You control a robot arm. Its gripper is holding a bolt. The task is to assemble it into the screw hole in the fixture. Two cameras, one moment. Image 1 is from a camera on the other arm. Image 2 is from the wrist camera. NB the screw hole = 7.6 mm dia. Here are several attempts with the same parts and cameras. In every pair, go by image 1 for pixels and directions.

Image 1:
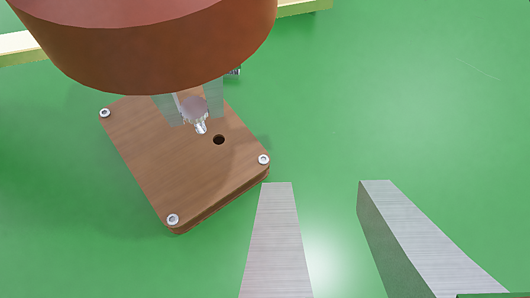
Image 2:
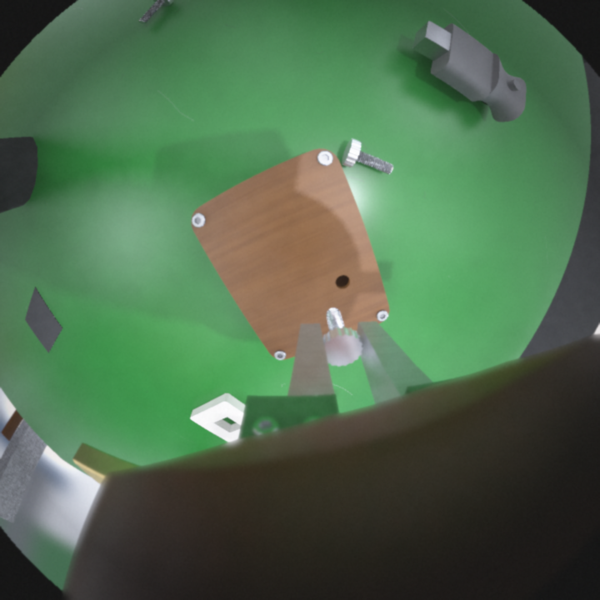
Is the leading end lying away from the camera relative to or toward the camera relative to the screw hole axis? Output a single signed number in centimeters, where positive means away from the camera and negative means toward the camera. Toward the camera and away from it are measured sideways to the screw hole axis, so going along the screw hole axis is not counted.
-0.4
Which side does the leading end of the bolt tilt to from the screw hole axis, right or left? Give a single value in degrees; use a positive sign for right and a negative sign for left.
1
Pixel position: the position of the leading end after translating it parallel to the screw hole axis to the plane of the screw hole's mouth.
(206, 148)

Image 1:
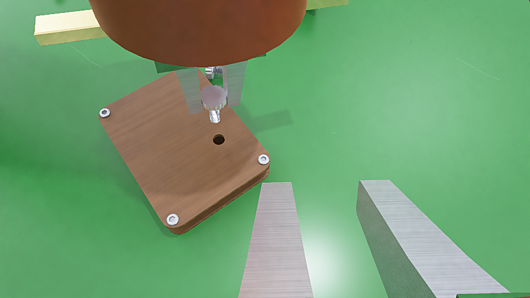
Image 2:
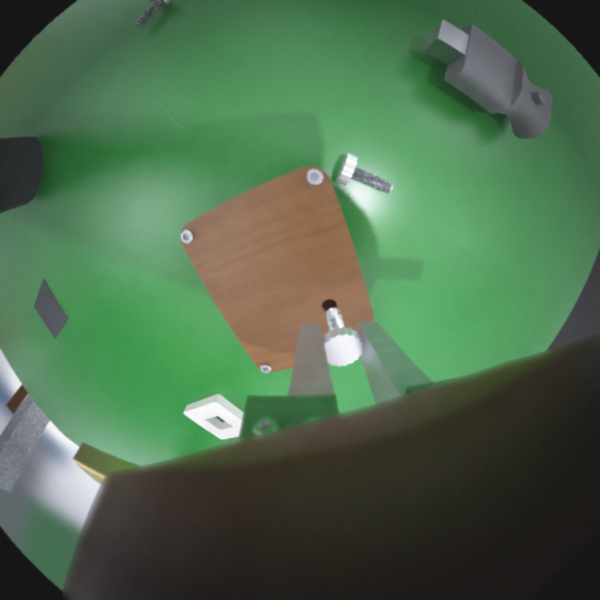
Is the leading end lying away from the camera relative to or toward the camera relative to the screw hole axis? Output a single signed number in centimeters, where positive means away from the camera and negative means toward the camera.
0.5
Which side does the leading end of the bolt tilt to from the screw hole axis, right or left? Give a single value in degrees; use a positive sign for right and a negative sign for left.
-4
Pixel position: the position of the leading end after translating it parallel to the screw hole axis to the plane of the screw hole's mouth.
(217, 132)
